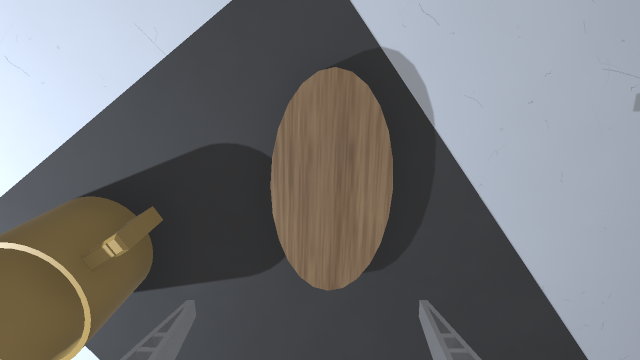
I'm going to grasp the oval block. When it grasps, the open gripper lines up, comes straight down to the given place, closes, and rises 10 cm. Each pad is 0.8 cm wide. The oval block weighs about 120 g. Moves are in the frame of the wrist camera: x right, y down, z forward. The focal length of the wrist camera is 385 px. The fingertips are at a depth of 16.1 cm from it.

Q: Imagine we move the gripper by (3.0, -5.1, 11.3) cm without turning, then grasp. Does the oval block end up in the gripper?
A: No.

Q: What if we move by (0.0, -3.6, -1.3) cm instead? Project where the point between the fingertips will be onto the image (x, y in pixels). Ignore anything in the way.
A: (305, 225)

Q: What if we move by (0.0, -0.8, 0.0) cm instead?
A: (306, 288)

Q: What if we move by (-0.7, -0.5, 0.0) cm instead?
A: (288, 295)

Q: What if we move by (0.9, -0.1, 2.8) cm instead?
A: (327, 286)
